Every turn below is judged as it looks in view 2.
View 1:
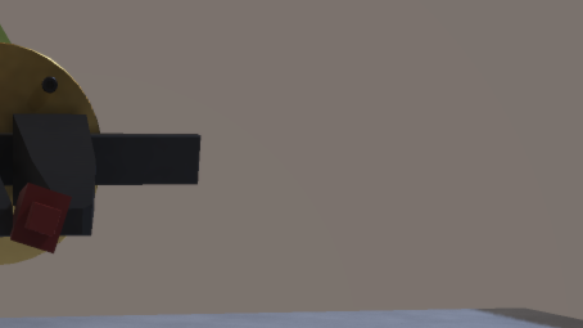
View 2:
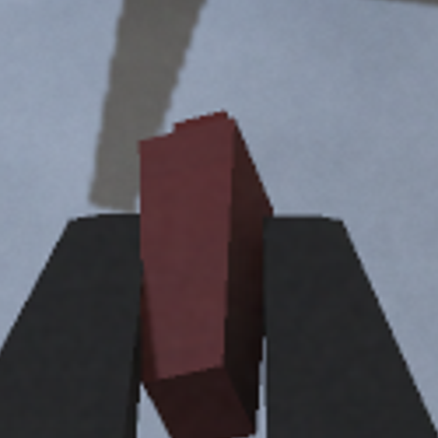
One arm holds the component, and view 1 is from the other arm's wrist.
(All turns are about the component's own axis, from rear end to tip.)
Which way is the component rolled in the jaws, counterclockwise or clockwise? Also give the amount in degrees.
Counterclockwise, 18°
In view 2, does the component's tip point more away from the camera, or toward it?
Away
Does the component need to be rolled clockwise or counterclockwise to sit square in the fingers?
Clockwise
